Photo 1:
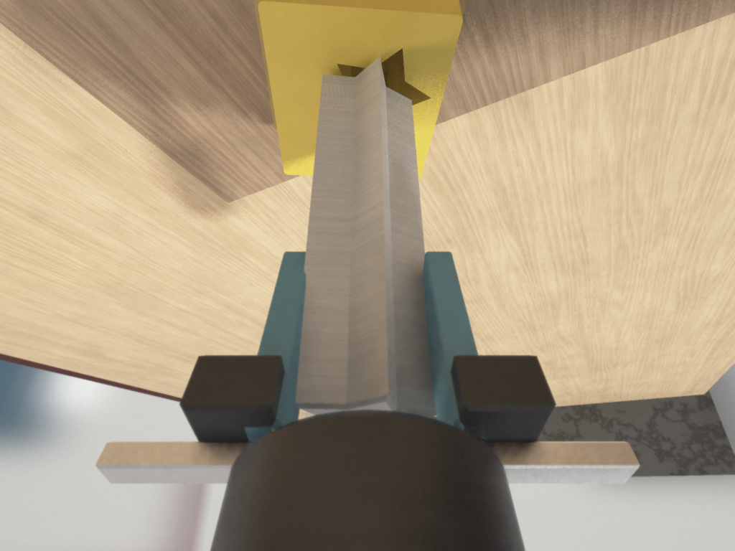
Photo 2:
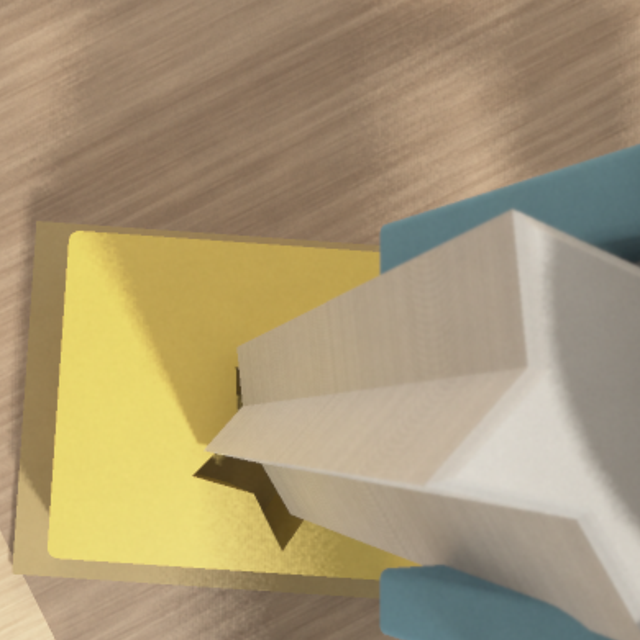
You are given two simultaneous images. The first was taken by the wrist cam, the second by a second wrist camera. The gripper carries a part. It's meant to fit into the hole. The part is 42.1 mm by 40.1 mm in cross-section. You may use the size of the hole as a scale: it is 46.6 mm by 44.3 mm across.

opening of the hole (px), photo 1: (379,94)
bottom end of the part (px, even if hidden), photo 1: (363,98)
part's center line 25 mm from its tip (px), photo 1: (363,135)
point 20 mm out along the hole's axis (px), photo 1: (379,125)
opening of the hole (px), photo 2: (289,451)
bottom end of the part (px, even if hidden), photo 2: (289,422)
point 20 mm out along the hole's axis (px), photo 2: (306,453)
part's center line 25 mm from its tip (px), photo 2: (316,421)
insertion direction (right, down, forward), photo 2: [-0.01, 0.00, 1.00]
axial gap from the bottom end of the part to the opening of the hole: 2.2 mm
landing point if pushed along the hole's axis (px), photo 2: (287,422)
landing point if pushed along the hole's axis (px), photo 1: (363,95)
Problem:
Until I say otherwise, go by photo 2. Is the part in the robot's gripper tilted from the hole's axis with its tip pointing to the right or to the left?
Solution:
left
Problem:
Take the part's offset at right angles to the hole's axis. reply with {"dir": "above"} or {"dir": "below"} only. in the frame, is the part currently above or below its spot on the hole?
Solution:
{"dir": "above"}
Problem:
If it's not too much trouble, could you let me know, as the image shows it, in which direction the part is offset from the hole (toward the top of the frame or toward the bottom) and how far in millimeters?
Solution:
Toward the top of the frame, 7.2 mm
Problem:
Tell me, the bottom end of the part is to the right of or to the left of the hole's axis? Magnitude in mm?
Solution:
0.3 mm left
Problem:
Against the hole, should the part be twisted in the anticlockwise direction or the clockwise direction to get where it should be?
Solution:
clockwise
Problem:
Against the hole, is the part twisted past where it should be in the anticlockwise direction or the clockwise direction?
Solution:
anticlockwise
